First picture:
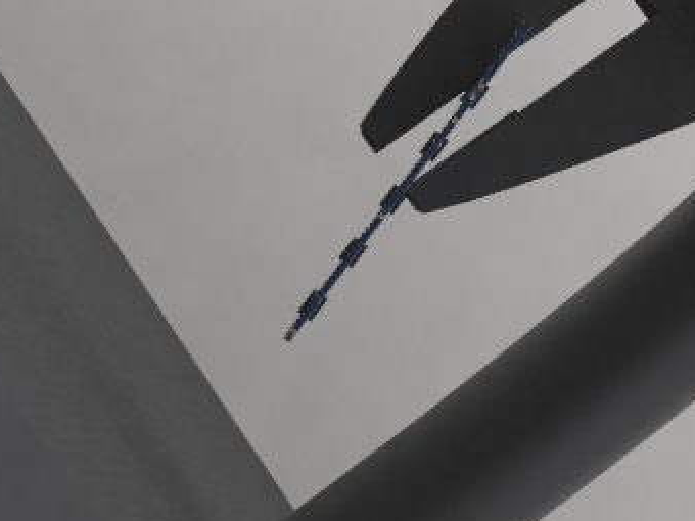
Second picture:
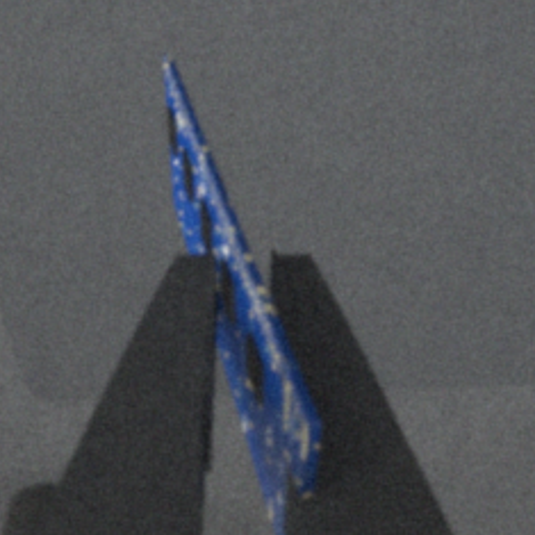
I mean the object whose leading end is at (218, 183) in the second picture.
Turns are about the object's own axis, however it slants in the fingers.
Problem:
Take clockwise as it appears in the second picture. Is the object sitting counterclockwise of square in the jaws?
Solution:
yes
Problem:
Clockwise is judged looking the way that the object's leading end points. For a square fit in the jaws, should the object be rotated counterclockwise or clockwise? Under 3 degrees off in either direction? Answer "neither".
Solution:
counterclockwise
